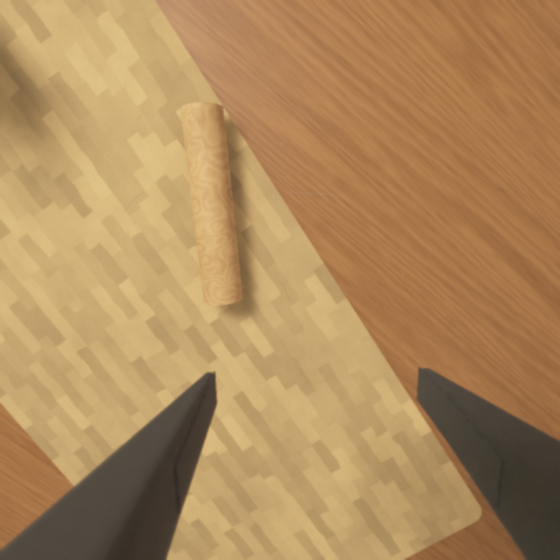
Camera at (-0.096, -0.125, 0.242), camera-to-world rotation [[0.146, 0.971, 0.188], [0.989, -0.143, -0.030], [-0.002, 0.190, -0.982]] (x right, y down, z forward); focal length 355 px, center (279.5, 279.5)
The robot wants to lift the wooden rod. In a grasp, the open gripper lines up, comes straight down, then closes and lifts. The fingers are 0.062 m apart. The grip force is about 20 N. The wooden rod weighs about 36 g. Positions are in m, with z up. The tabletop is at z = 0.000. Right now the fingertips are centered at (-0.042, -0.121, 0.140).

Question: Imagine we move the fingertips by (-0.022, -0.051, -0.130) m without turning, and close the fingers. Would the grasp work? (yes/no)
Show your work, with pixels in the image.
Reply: Open fingertips: (169, 271) and (262, 269)
Their height above the table: 0.010 m
Way in: clear.
The fingers overlap it by 0.016 m from their tips.
Width at the pads: 0.024 m
Once gripped, the pads press on it head-on.
Weight: about 36 g
Center of mass: (213, 209), 0.040 m horizontally from the middle of where it's gripped
The pads can hold that.
Answer: yes
